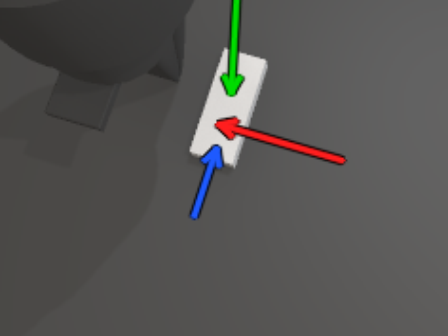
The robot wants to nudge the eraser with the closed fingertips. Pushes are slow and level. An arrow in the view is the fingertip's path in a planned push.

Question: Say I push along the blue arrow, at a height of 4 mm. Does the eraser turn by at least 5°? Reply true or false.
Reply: false
